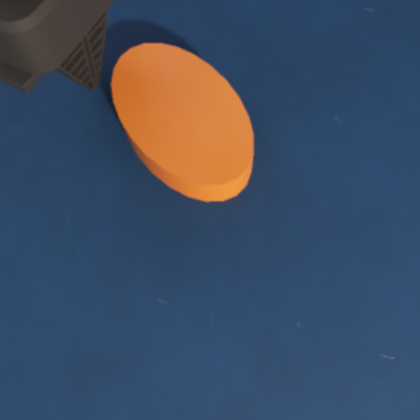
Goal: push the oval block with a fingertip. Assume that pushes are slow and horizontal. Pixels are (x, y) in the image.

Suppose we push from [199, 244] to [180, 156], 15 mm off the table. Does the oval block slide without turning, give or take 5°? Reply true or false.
true
